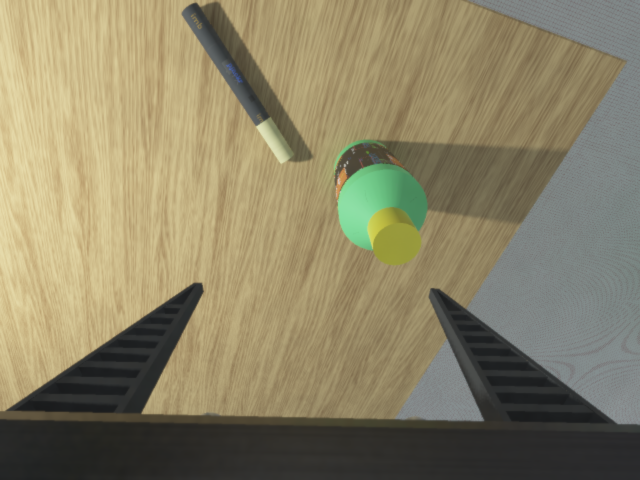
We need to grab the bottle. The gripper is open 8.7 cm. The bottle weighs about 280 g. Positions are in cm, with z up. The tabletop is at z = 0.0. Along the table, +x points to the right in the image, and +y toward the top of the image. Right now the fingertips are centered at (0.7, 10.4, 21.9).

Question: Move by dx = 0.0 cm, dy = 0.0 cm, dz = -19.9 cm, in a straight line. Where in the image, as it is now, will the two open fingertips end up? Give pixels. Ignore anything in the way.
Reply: (273, 161) and (365, 163)

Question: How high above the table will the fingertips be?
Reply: 2.0 cm

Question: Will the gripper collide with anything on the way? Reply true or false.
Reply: true

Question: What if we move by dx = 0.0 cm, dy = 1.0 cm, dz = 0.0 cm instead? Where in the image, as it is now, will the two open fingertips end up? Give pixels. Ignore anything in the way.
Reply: (198, 264) and (434, 269)

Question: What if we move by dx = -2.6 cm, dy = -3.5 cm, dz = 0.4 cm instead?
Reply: (153, 360) and (357, 364)
